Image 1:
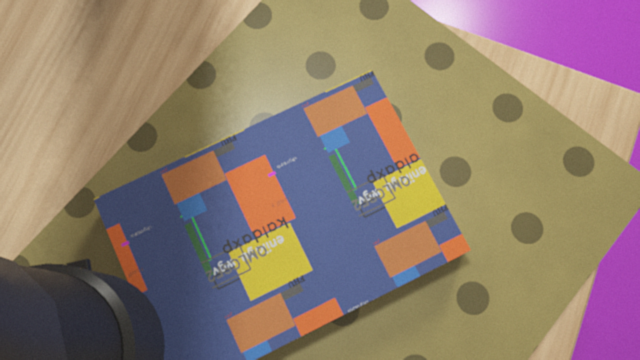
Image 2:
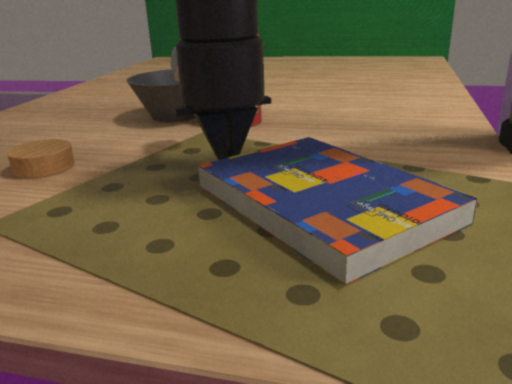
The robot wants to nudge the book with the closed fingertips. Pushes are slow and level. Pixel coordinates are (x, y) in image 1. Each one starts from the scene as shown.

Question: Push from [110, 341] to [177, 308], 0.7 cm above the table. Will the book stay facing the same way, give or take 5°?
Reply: Yes.

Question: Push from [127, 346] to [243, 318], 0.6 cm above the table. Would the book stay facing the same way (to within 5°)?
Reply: No

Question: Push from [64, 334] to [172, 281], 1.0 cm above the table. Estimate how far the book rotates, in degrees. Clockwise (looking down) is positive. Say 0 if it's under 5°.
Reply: 0

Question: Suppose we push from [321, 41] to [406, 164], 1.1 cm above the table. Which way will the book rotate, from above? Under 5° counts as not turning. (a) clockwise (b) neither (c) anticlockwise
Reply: a

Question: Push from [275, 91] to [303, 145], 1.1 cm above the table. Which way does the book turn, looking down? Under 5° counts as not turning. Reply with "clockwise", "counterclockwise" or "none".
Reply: clockwise

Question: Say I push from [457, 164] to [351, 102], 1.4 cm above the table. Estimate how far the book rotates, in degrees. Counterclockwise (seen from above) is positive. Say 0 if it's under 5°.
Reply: 18

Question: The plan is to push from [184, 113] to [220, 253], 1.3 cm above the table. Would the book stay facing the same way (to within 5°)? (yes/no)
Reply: no

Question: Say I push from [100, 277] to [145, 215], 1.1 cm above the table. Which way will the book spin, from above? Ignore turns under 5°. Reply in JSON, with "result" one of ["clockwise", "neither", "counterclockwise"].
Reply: {"result": "clockwise"}
